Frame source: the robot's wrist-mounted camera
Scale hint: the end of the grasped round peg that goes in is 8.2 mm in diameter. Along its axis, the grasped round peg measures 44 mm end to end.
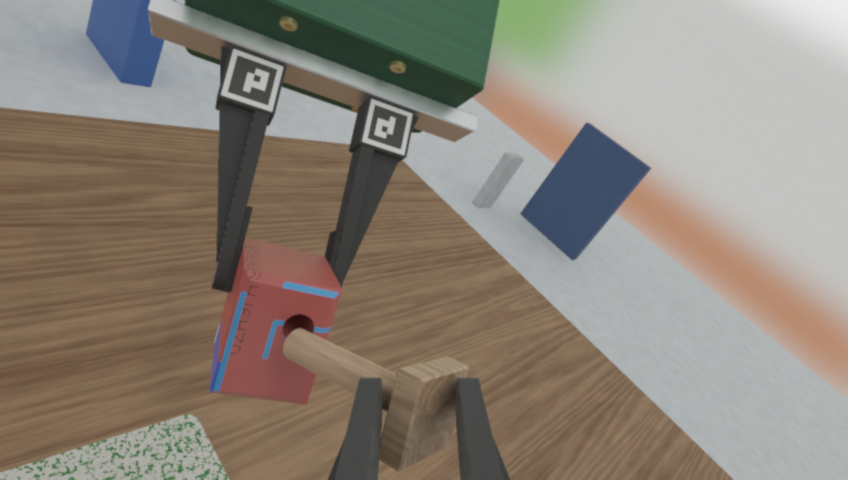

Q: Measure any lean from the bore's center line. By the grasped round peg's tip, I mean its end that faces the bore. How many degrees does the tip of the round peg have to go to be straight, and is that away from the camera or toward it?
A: 12°, away from the camera
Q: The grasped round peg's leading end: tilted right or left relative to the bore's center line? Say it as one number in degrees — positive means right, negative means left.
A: -34
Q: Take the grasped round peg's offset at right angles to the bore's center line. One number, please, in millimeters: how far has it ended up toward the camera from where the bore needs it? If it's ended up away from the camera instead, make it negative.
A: -1.2 mm
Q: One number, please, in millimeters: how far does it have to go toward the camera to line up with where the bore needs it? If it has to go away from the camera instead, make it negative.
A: +1.2 mm
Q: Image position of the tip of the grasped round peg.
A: [295, 343]
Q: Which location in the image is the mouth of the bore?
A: [298, 328]
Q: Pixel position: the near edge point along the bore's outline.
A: [295, 314]
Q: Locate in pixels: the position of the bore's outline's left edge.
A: [282, 333]
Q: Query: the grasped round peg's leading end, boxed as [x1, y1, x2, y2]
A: [283, 328, 307, 359]
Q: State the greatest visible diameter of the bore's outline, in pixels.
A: 33
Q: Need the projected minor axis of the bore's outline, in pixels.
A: 29
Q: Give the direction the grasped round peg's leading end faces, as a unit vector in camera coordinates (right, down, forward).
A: [-0.80, -0.24, 0.55]
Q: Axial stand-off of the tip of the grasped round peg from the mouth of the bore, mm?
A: 5.8 mm
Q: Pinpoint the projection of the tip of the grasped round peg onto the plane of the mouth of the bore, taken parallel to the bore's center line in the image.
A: [293, 334]
